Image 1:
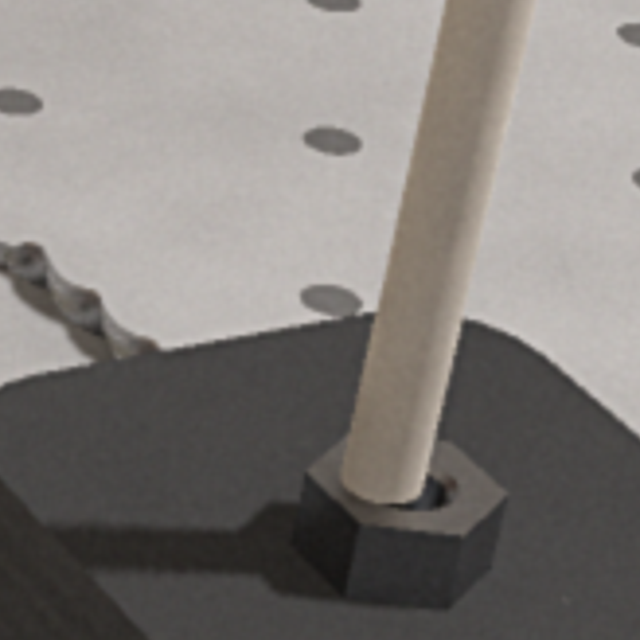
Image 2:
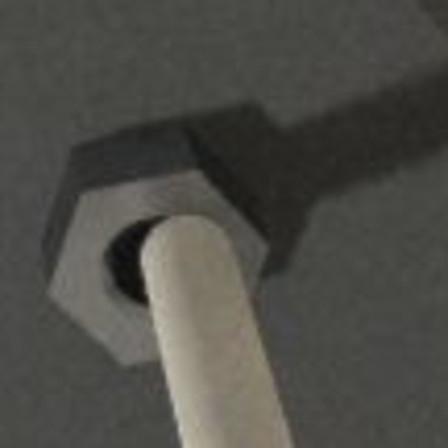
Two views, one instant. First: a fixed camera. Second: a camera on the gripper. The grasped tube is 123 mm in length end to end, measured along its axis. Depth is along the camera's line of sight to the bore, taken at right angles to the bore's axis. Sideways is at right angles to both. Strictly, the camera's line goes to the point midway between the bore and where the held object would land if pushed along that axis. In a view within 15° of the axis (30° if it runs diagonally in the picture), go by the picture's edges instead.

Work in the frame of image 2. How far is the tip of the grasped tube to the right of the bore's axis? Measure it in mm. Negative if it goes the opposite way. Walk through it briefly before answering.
Leading end at [187, 258], bore at [159, 270]
Gap along the axis ≈ 0.3 mm
Pushed straight in, it lands at [186, 256]
Its miss has a component of 29.8 px to the right
Scale that way ≈ 12.8 px/mm
Offset = 29.8 / 12.8 = 2.3 mm
So: 2.3

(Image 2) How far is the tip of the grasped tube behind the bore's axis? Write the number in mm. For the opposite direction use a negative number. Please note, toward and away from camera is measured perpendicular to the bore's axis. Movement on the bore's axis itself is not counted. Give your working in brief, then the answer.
Image 2: leading end at [187, 258], bore at [159, 270]
Image 1: leading end at [381, 480], bore at [406, 482]
Let g be the gap along the axis, d the offset away from image 2's camera, and s the offset to the right in image 2
s ≈ 2.3 mm
In image 2 it looks -0.4 mm out along the axis: 0.47 g + 0.88 d - 0.01 s = -0.4
In image 1 it looks -0.3 mm out along the axis: 0.84 g + 0.53 d - 0.1 s = -0.3
Solving: g = 0.3 mm, d = -0.6 mm
So: -0.6

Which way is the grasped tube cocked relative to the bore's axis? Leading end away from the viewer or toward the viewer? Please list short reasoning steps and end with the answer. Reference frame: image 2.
If it were straight, the grasped tube would be seen about 28° from end-on
It's seen about 25° from end-on
Its tail end leans 28 - 25 = 3° toward the viewer, so its leading end points away from the viewer
So: Away
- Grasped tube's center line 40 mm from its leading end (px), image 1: [465, 110]
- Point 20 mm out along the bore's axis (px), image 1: [448, 298]
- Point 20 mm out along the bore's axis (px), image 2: [190, 401]
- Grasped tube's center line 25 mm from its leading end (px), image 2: [228, 413]
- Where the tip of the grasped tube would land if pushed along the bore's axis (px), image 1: [380, 483]
